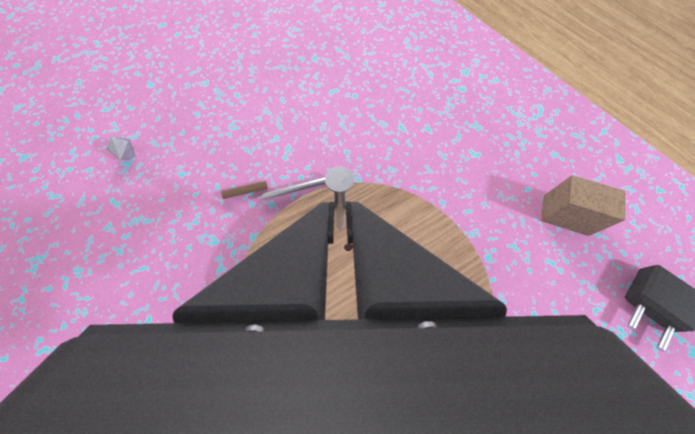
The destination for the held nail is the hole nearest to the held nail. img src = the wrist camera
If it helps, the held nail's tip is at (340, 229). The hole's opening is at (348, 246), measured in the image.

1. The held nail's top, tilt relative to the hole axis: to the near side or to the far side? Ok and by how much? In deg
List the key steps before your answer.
Tip at (340, 229)
50 mm back along its center line: (339, 188)
If it were straight, that would be at (339, 191)
The difference has a component of 2.8 px to the far side
At about 2.06 px/mm, that's 2.8 / 2.06 = 1.4 mm
Its top leans asin(1.4 / 50) = 2° that way, so its tip points to the near side
So: Far side, 2 degrees
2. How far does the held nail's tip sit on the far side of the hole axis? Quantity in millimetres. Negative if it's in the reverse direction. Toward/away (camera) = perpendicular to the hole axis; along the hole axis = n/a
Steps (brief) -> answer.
Tip at (340, 229), hole at (348, 246)
Gap along the axis ≈ 29.9 mm
Pushed straight in, it lands at (340, 244)
Its miss has a component of 1.8 px to the far side
Scale that way ≈ 1.44 px/mm
Offset = 1.8 / 1.44 = 1.2 mm
So: +1.2
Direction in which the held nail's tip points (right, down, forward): [-0.01, 0.43, 0.90]
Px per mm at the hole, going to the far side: 1.4
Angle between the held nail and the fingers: 49 degrees
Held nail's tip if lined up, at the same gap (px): (349, 232)
